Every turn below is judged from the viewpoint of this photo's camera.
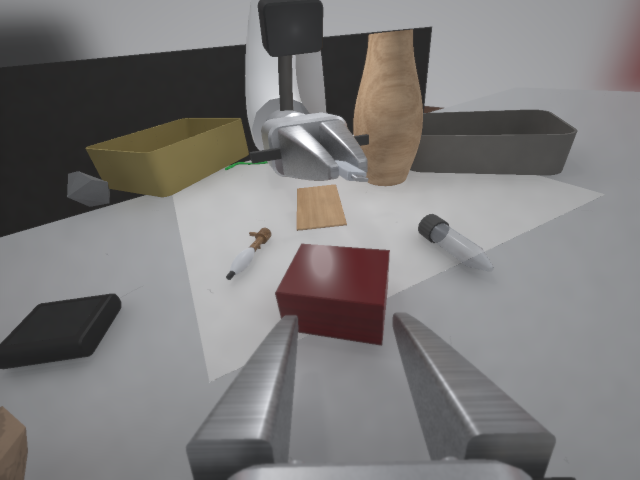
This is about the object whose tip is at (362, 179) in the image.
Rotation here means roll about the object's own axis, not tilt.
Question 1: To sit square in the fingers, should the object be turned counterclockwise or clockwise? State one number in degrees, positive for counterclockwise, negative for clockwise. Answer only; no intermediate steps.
14
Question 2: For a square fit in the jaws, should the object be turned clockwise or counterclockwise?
Counterclockwise
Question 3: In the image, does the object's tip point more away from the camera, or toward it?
Toward
